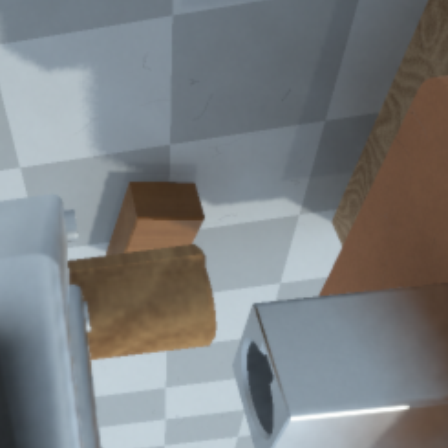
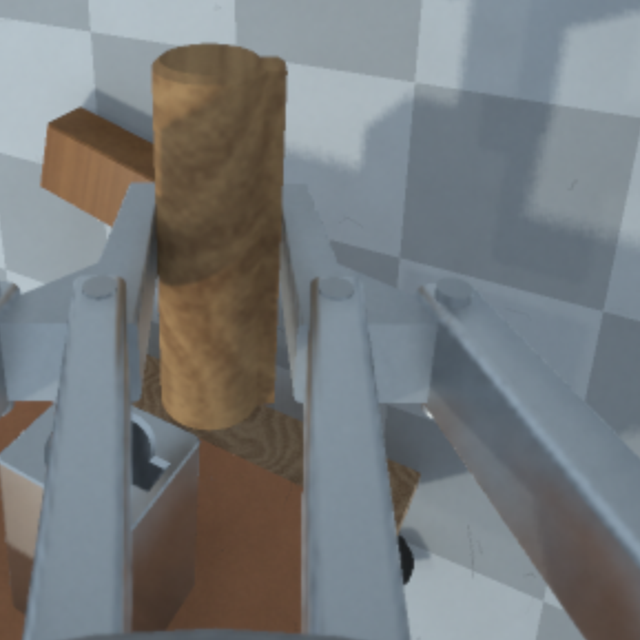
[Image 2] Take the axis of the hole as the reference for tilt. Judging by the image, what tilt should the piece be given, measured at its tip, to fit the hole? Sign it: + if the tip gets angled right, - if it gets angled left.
-2°
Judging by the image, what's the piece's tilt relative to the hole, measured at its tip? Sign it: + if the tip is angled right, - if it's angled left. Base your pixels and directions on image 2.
2°
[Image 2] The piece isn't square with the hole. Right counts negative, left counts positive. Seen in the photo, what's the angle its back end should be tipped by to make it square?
-2°
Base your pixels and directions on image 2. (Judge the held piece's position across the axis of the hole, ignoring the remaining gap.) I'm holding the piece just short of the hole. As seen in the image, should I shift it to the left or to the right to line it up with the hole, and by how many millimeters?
To the left, 19.5 mm
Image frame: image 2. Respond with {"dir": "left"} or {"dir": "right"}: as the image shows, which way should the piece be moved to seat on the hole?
{"dir": "left"}
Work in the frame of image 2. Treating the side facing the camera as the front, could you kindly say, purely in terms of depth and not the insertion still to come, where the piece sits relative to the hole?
Behind it
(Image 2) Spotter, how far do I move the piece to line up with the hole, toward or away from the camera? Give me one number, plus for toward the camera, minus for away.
+2.0 mm
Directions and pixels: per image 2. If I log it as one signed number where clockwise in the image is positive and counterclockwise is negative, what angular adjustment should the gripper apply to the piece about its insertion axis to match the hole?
29°
